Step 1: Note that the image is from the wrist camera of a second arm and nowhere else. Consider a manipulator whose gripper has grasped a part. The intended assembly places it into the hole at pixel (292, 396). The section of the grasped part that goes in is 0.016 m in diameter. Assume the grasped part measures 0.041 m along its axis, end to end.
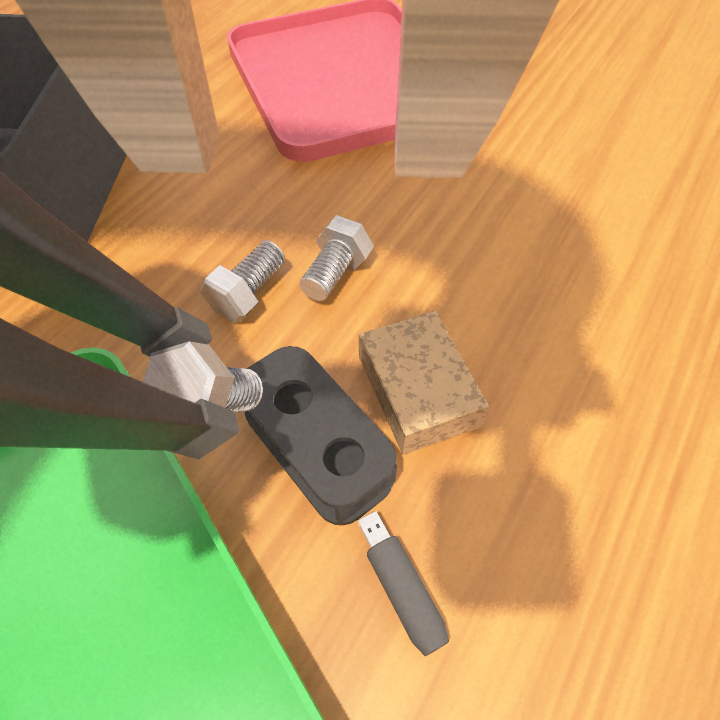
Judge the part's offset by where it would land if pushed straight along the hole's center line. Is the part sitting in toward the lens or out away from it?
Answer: in
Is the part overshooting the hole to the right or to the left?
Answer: left
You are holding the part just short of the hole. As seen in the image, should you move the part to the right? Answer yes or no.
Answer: Yes
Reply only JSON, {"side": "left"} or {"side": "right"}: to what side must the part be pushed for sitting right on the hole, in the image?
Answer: {"side": "right"}
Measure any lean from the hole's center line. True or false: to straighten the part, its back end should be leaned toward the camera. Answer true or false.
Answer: false
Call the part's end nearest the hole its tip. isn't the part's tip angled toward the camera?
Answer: no
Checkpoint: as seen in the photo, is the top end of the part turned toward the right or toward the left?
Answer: left
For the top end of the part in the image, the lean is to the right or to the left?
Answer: left
